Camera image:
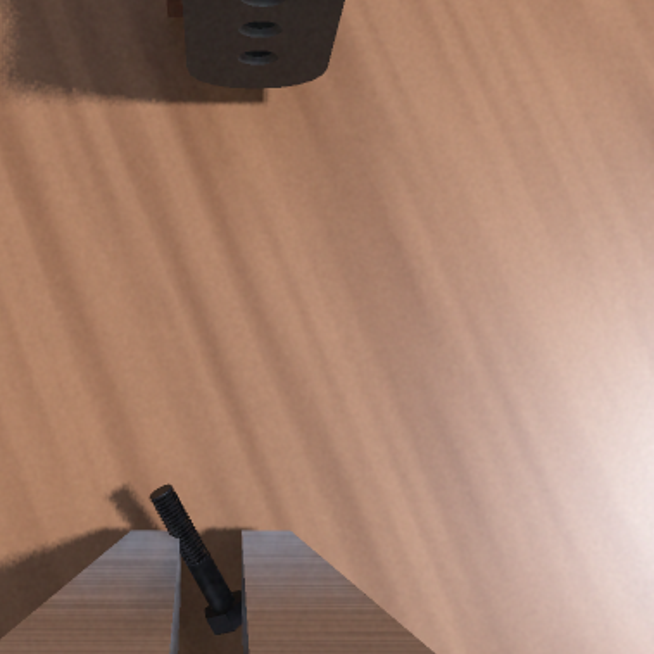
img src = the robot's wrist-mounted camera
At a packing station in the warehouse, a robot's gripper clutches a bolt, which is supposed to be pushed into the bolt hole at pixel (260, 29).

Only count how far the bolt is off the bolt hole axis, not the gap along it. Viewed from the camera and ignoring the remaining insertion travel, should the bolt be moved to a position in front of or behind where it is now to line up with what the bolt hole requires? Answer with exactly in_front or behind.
in_front
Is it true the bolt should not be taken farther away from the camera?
Yes
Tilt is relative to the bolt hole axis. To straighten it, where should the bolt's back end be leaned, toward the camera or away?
It should be leaned toward the camera.
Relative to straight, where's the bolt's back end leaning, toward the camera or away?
It's leaning away from the camera.
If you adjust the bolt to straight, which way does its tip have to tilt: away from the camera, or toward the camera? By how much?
Away from the camera, 21 degrees
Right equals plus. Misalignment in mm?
-10.9 mm
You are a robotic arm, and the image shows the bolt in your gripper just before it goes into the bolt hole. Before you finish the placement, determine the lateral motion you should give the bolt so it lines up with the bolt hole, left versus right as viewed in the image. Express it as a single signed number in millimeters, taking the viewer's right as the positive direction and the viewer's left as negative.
+10.9 mm
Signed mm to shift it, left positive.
-10.9 mm
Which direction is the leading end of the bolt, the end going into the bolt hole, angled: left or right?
left
